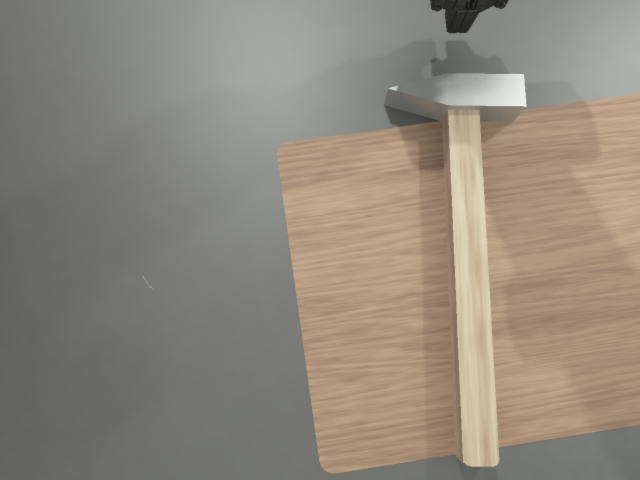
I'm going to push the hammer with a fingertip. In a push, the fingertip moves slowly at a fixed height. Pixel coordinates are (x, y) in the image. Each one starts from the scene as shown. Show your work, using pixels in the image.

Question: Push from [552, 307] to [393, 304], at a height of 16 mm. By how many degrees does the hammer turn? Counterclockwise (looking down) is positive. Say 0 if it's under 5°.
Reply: Center of mass: [465, 121]
Looking along the push, its line passes 138 mm left of the center of mass.
Pushing on the left turns it clockwise.
Answer: -27

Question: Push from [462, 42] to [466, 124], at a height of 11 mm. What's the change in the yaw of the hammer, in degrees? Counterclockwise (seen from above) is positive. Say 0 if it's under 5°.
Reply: Center of mass: [465, 121]
Looking along the push, its line passes 1 mm left of the center of mass.
That leaves almost no lever to turn it.
Answer: 0

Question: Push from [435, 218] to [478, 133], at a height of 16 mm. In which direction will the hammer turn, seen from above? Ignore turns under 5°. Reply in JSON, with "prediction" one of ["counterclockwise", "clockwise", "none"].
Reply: Center of mass: [465, 121]
Looking along the push, its line passes 12 mm right of the center of mass.
Pushing on the right turns it counterclockwise.
Answer: {"prediction": "counterclockwise"}

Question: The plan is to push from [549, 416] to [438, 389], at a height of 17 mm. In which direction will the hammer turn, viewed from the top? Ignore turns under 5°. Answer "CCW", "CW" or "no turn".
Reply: Center of mass: [465, 121]
Looking along the push, its line passes 195 mm left of the center of mass.
Pushing on the left turns it clockwise.
Answer: CW

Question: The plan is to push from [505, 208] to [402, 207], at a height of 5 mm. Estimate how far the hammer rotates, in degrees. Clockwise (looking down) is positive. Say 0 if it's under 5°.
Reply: Center of mass: [465, 121]
Looking along the push, its line passes 65 mm left of the center of mass.
Pushing on the left turns it clockwise.
Answer: 43

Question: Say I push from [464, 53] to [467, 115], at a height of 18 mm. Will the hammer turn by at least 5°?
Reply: Center of mass: [465, 121]
The line of the push goes through the center of mass.
That leaves almost no lever to turn it.
Answer: No.

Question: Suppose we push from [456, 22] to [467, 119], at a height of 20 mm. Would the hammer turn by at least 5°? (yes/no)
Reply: Center of mass: [465, 121]
Looking along the push, its line passes 1 mm right of the center of mass.
That leaves almost no lever to turn it.
Answer: no

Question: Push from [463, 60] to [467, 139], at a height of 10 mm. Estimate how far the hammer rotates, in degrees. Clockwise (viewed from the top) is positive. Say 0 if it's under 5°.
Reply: Center of mass: [465, 121]
Looking along the push, its line passes 2 mm left of the center of mass.
That leaves almost no lever to turn it.
Answer: 0
